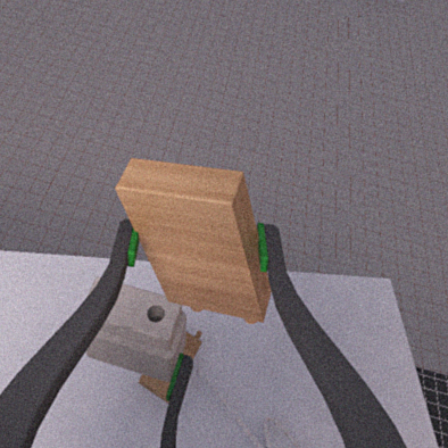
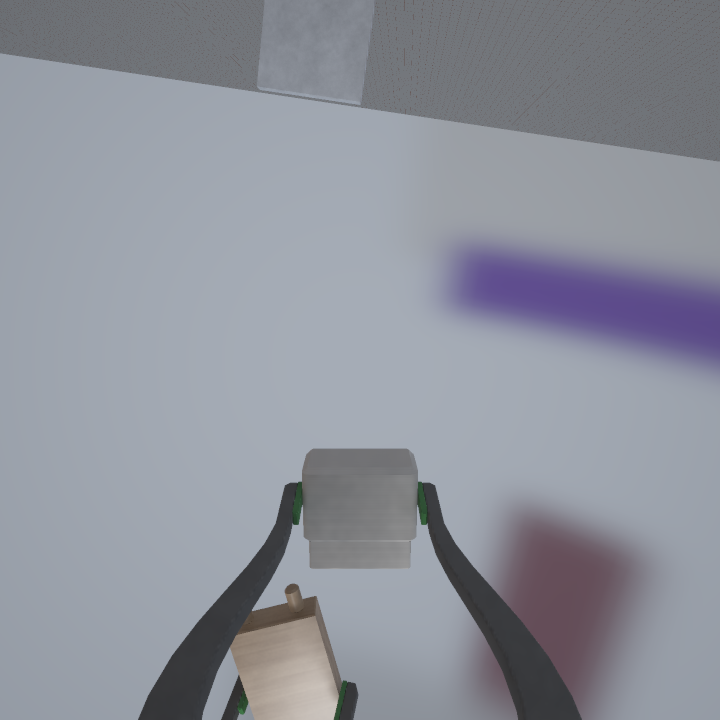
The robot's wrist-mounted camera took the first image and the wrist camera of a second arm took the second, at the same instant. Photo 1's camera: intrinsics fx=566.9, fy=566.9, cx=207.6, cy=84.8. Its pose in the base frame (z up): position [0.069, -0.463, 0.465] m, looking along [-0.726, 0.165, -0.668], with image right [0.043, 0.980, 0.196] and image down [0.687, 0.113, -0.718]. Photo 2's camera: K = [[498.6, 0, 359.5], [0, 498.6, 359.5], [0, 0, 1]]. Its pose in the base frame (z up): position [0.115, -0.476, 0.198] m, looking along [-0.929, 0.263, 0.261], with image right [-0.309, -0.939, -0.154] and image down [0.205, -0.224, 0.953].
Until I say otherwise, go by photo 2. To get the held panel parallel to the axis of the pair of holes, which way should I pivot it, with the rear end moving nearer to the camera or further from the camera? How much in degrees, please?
2.0° further
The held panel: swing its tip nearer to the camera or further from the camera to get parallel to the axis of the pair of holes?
nearer
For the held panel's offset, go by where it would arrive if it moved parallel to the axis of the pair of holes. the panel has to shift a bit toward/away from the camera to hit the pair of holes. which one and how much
toward, 3.7 mm
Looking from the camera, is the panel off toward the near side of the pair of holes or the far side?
Far side
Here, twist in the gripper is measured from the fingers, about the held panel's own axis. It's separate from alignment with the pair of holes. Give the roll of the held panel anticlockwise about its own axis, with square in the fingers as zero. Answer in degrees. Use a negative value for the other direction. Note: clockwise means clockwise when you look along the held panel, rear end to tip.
-17.1
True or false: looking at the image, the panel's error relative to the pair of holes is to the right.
False
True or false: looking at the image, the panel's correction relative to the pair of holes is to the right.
True
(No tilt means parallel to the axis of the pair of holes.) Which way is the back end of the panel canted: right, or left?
It's canted right.
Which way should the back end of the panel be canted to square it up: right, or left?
It should be canted left.
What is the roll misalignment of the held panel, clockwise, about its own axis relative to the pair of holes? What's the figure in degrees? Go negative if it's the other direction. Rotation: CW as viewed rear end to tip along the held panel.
2.6
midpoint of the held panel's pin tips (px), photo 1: (224, 311)
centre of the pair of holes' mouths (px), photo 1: (131, 306)
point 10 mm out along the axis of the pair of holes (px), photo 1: (129, 291)
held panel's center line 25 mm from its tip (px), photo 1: (207, 263)
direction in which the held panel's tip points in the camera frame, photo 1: [0.19, 0.75, 0.63]
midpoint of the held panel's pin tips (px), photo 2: (265, 593)
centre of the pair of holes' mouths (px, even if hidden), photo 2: (360, 556)
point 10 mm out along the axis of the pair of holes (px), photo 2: (360, 585)
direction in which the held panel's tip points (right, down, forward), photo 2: [-0.23, -0.95, -0.20]
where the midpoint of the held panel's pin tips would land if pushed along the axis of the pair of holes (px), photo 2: (263, 555)
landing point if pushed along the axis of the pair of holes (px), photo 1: (222, 331)
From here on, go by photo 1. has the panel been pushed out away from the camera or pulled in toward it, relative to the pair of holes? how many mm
pulled in toward the camera, 8.7 mm
